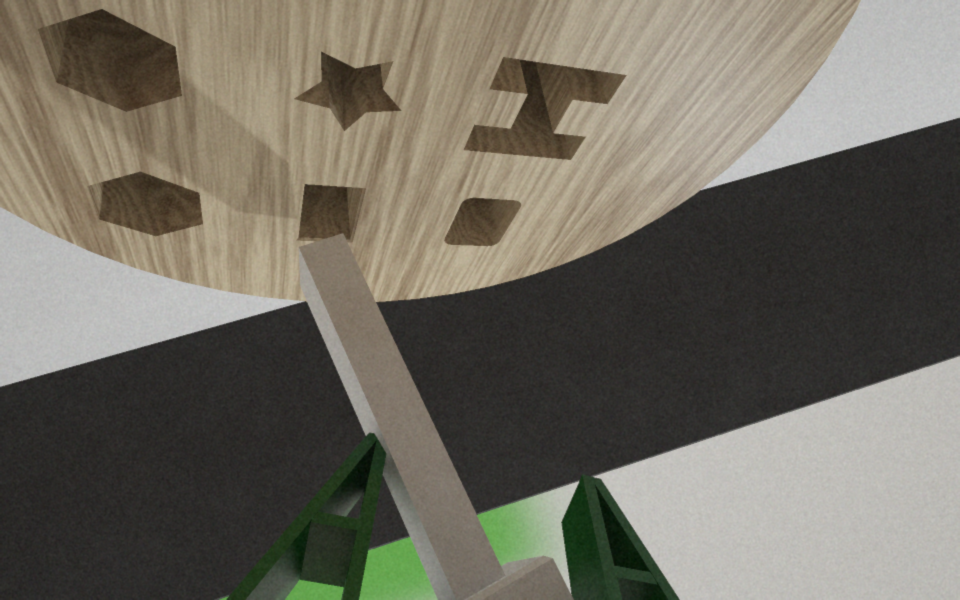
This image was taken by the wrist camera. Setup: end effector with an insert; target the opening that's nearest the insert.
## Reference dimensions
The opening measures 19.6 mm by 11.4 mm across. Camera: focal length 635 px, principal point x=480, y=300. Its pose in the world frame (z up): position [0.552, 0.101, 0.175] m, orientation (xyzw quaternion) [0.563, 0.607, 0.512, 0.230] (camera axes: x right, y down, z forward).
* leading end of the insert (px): x=320, y=260
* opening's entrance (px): x=329, y=215
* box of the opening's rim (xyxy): [298, 185, 363, 241]
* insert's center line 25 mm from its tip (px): x=369, y=367
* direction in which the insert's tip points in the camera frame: [-0.45, -0.85, 0.28]
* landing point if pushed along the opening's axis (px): x=318, y=218
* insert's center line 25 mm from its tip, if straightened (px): x=325, y=375

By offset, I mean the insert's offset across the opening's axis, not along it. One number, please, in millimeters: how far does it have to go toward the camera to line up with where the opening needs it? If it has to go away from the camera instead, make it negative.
+1 mm

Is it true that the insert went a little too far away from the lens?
Yes

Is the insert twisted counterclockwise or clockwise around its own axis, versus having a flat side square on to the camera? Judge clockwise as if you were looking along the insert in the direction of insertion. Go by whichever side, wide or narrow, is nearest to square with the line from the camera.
clockwise

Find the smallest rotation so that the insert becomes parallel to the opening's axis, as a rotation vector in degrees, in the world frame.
[20, -2, 0]

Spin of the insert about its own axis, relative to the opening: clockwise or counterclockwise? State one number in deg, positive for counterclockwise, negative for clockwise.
5

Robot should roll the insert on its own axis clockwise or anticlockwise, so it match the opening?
clockwise

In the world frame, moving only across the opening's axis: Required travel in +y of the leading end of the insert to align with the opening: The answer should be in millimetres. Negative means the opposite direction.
2

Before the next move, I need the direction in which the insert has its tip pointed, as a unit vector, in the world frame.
[-0.02, -0.18, -0.98]

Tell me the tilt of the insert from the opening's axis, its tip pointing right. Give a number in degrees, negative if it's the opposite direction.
-19

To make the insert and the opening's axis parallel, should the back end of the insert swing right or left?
left

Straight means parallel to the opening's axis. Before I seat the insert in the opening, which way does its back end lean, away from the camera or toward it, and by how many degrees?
Away from the camera, by 3 degrees.

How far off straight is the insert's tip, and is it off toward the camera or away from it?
3°, toward the camera

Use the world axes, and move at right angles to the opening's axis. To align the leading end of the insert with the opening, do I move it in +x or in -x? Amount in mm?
1 mm -x

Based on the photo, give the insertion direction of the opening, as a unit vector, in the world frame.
[0.01, 0.16, -0.99]
